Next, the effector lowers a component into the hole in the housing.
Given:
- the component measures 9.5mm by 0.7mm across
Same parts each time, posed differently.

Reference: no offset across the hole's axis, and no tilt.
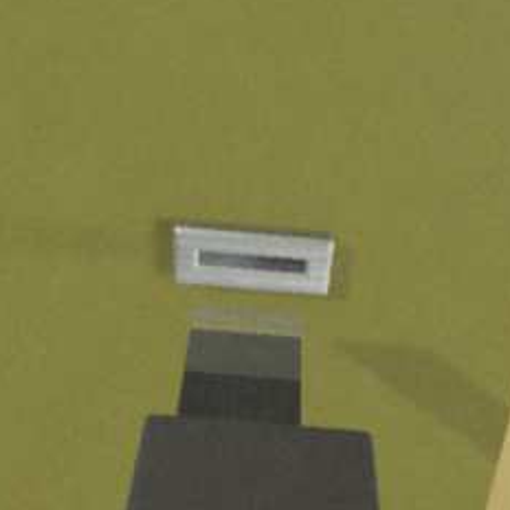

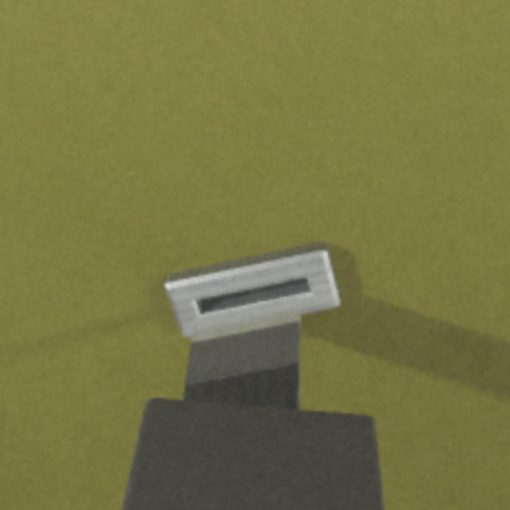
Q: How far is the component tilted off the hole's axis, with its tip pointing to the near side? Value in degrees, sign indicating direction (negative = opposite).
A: 0

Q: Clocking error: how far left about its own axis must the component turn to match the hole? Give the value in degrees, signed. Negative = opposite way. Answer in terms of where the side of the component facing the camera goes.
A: 0

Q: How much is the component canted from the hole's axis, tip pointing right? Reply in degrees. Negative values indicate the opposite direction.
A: 0

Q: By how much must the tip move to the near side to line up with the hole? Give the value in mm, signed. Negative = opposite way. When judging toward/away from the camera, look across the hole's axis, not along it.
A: 0.1

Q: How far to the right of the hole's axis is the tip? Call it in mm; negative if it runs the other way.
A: -0.4

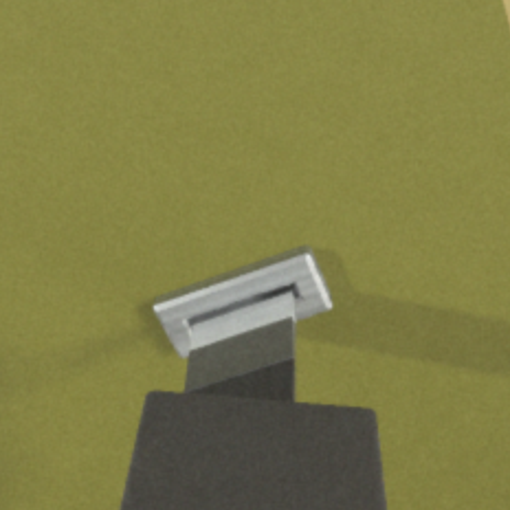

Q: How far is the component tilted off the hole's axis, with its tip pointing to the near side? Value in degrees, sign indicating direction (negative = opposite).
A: 0

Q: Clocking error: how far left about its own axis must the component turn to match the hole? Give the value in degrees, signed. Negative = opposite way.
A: 0

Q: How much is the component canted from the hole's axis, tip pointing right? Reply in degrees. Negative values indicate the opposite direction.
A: 0

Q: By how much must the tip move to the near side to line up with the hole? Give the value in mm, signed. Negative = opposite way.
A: 0.0

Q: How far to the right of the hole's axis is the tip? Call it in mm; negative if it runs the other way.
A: 0.1

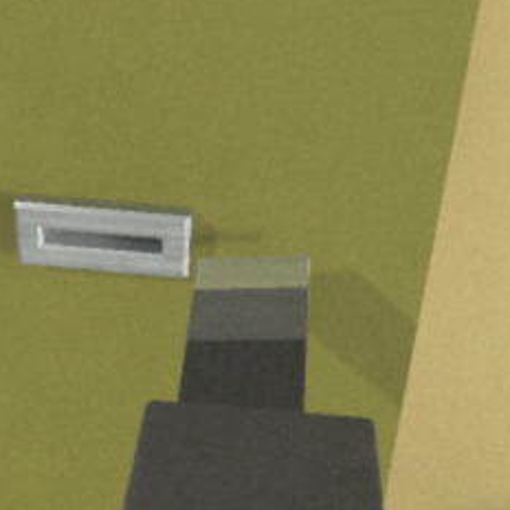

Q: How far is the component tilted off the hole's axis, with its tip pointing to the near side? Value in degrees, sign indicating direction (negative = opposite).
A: 10

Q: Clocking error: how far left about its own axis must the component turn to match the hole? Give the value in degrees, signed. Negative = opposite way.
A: -9

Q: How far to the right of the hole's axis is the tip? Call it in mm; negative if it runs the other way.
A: 12.9

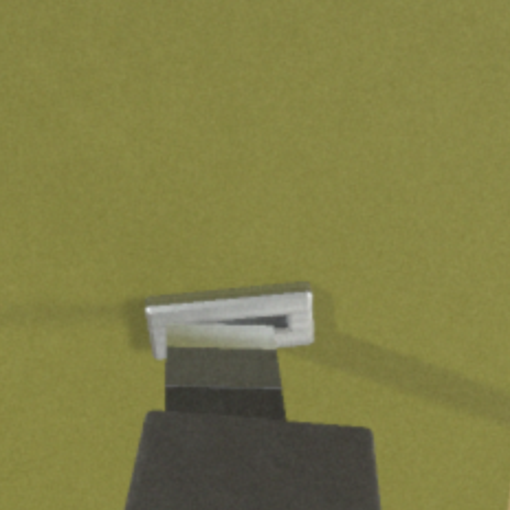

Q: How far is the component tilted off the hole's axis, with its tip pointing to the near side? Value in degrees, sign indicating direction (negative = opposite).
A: -8

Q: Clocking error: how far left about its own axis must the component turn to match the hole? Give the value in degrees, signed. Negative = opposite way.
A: 8

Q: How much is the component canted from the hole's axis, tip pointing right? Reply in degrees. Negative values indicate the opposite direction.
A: 0

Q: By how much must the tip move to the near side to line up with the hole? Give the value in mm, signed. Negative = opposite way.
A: -1.2

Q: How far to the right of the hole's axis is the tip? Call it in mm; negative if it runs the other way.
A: -1.0
